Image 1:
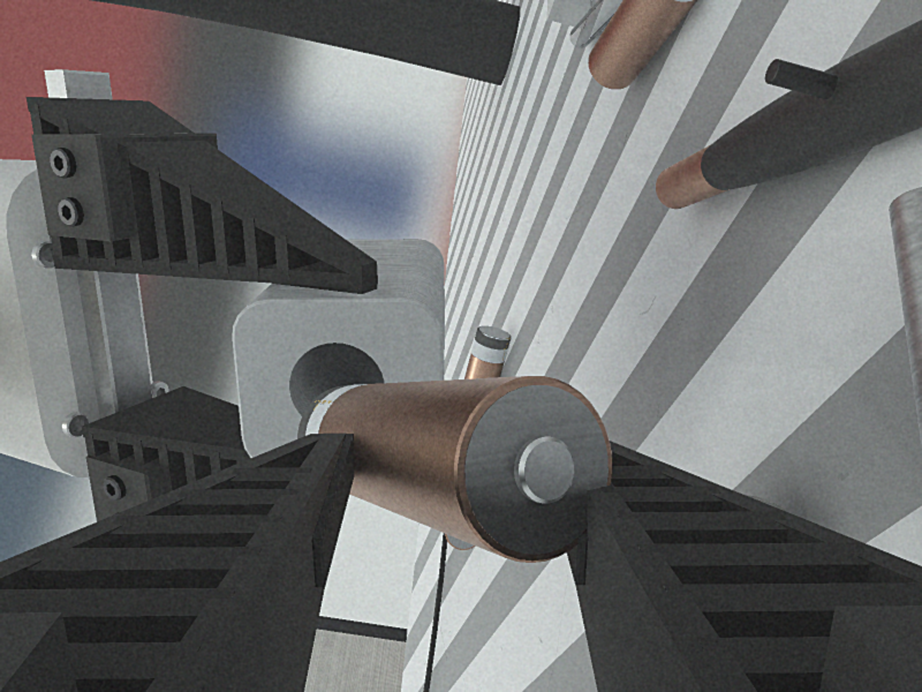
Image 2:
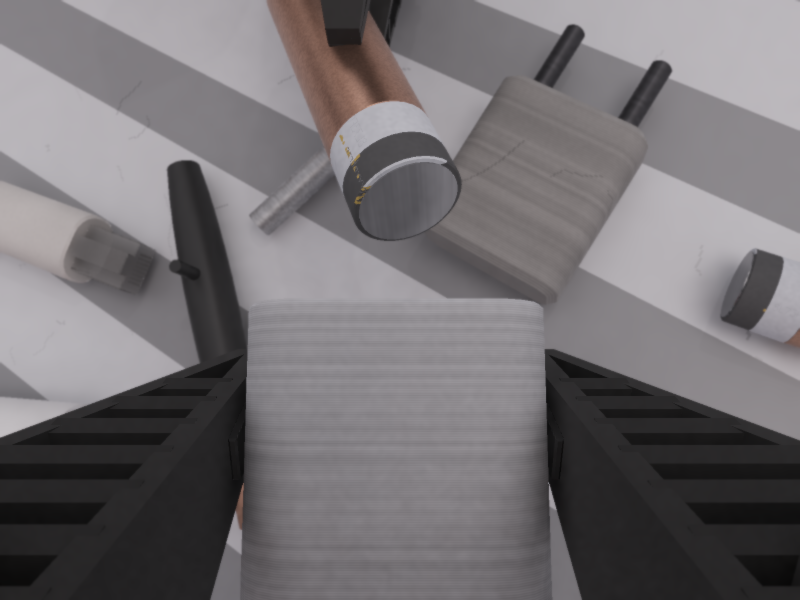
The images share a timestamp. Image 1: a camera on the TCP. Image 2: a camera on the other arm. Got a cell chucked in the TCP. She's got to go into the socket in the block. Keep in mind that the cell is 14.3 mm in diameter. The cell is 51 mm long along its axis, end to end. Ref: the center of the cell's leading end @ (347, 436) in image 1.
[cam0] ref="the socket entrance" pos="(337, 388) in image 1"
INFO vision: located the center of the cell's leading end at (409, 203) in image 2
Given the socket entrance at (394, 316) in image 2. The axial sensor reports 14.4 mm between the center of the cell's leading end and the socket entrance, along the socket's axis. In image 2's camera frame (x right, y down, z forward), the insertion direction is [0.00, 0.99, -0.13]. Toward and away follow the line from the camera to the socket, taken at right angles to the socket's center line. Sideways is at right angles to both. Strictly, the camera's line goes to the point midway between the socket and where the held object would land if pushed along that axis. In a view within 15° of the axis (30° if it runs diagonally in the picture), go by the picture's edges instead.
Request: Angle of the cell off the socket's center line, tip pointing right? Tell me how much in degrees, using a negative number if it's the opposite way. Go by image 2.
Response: 19
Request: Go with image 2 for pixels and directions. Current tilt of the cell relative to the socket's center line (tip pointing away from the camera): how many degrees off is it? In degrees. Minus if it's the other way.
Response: -26
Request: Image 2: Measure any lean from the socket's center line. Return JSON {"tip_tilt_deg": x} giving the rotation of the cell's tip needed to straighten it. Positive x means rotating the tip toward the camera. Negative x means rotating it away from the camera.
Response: {"tip_tilt_deg": -26}
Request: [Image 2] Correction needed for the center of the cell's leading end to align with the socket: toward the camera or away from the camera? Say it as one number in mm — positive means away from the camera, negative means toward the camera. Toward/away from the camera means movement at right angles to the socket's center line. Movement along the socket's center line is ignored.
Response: -3.5
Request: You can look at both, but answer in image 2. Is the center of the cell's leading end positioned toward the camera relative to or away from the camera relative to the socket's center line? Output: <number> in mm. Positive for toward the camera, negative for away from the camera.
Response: -3.5
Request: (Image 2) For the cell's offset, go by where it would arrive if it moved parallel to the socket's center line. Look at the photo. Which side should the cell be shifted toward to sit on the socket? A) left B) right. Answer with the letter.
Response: A
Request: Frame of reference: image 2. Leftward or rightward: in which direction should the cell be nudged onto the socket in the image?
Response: Leftward
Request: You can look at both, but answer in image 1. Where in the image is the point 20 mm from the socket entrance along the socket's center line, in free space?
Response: (314, 441)
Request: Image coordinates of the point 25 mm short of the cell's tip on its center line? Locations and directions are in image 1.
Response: (416, 448)
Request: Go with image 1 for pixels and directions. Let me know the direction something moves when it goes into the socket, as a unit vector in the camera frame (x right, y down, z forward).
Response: [-0.01, -0.30, 0.96]
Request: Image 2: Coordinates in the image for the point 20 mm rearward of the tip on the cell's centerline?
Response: (361, 103)
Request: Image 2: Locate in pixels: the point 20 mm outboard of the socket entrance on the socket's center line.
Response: (394, 149)
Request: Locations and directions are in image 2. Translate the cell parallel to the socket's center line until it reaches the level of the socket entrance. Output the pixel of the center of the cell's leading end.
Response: (409, 319)
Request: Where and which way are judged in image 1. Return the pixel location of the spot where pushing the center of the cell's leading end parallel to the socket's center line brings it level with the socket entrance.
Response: (360, 399)
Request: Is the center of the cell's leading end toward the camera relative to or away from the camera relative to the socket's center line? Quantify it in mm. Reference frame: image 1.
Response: away, 0.4 mm
